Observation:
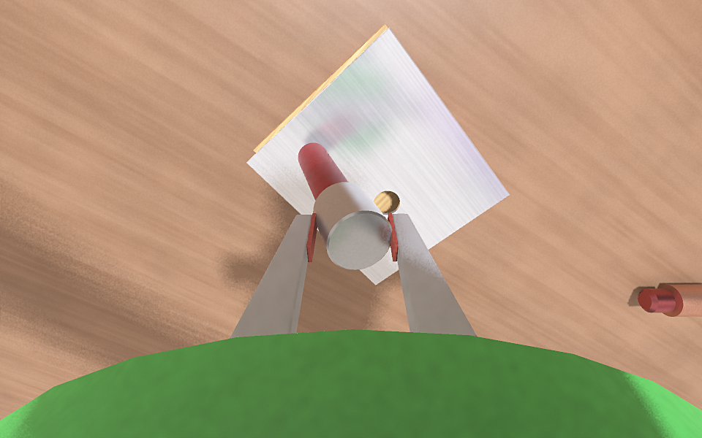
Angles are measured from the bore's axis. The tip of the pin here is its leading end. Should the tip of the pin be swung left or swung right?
It should be swung right.
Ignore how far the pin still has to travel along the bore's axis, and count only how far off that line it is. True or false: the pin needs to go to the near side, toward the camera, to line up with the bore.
False
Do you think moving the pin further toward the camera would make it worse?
Yes
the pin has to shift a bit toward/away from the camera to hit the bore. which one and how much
away, 24.7 mm
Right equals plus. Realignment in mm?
30.7 mm
